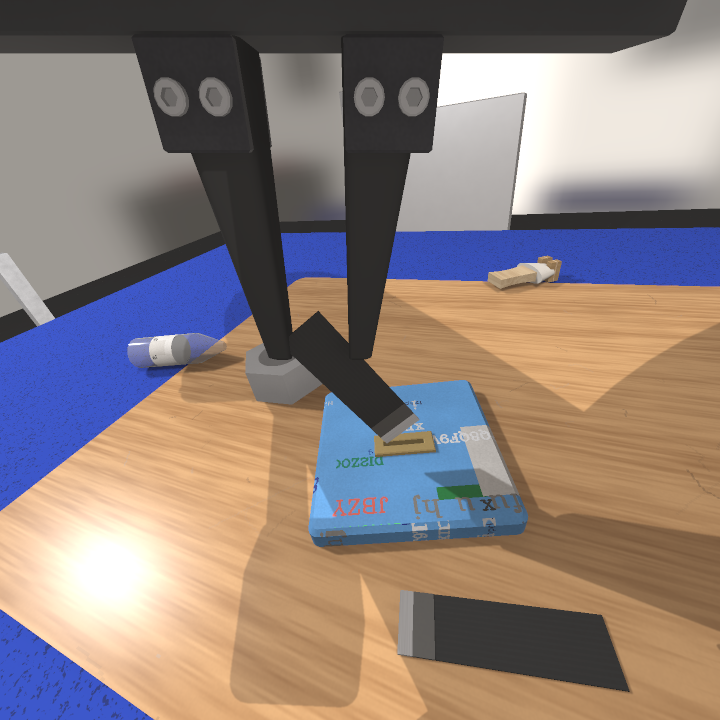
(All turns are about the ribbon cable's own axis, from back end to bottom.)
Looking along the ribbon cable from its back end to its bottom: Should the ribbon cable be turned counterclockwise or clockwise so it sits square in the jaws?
clockwise
